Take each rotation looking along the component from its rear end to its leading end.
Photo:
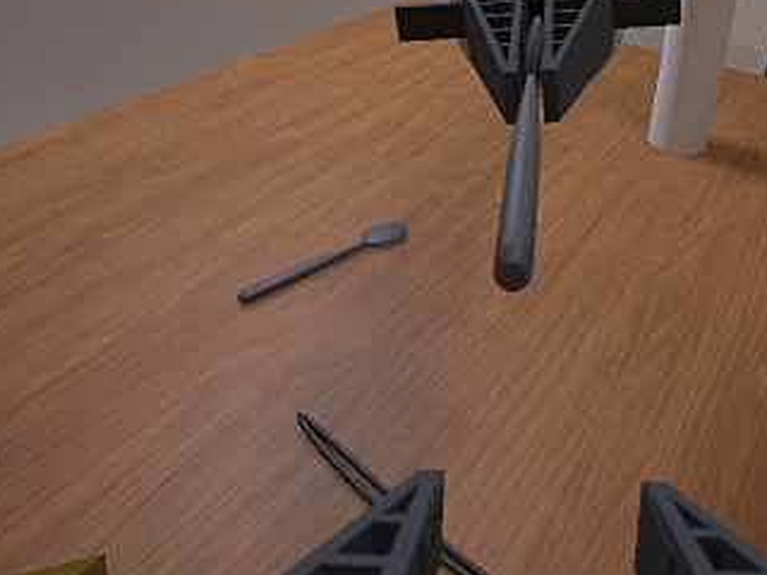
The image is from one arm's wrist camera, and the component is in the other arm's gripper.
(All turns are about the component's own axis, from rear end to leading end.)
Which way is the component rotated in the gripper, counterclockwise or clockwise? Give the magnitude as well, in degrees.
9.9° counterclockwise

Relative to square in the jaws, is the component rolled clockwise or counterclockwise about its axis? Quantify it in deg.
9.9° counterclockwise
